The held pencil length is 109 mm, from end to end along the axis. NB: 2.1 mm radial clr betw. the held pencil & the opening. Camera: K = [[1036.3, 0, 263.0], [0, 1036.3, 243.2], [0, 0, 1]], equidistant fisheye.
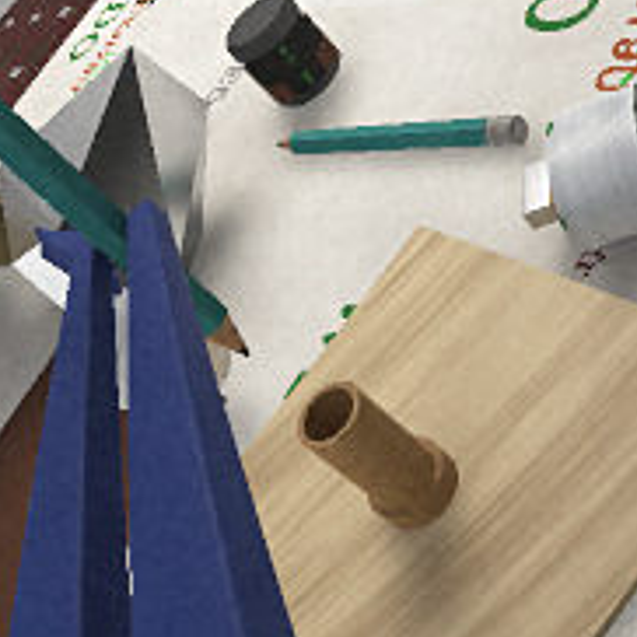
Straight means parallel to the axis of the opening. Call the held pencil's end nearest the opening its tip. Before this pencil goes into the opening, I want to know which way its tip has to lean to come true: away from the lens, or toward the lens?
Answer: Away from the lens
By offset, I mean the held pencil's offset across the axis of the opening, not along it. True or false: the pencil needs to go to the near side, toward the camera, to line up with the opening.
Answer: False
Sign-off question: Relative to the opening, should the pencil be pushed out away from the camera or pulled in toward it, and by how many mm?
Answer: Out away from the camera, 1.9 mm
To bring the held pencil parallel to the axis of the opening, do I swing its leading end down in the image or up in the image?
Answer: Up
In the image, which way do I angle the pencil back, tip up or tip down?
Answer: Tip up
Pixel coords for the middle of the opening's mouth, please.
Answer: (327, 413)
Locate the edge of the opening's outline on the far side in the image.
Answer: (312, 401)
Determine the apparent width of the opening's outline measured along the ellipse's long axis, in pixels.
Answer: 61 px
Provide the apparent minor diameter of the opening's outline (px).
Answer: 39 px
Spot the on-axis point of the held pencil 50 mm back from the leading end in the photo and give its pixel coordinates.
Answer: (61, 186)
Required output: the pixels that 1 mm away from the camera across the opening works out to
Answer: 3.1
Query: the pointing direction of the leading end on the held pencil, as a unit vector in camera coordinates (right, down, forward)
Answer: [0.63, 0.62, 0.48]
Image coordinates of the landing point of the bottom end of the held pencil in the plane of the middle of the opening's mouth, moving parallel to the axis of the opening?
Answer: (329, 421)
